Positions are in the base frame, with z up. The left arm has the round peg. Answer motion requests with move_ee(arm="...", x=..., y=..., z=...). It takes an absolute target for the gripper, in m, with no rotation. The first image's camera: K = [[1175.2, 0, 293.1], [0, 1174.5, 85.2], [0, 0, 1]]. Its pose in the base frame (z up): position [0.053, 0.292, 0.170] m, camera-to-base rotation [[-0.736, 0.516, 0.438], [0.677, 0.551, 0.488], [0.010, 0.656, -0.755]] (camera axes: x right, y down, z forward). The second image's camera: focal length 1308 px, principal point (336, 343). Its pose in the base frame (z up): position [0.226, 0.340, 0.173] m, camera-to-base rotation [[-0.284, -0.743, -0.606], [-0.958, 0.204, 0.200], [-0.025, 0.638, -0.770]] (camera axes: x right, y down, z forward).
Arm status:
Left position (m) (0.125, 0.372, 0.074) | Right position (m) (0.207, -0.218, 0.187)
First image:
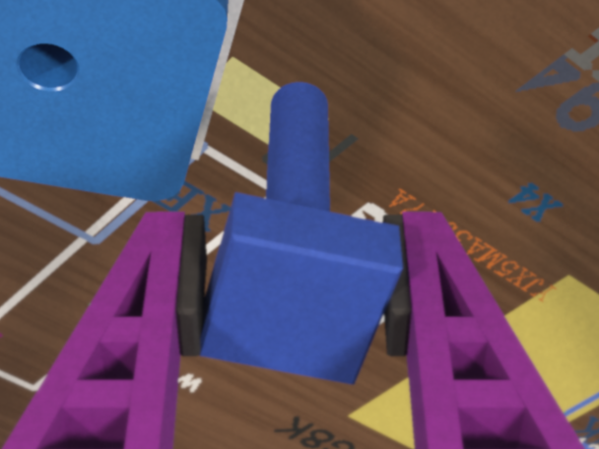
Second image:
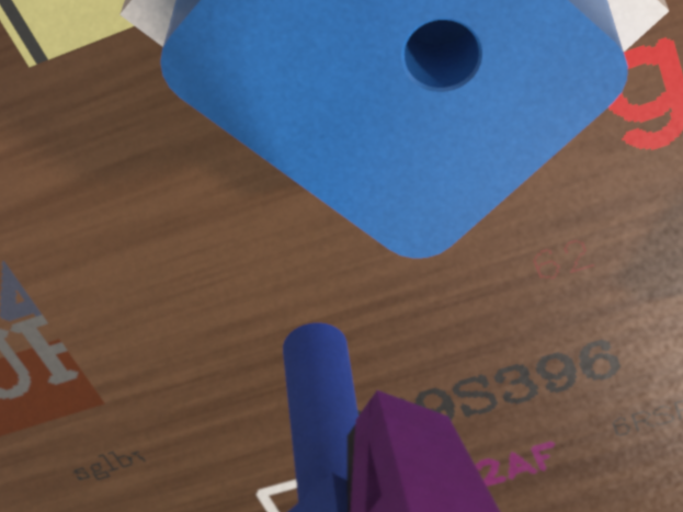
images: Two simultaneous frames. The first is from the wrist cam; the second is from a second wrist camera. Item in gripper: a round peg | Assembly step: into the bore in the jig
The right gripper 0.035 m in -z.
move_ee(arm="right", x=0.207, y=-0.218, z=0.152)
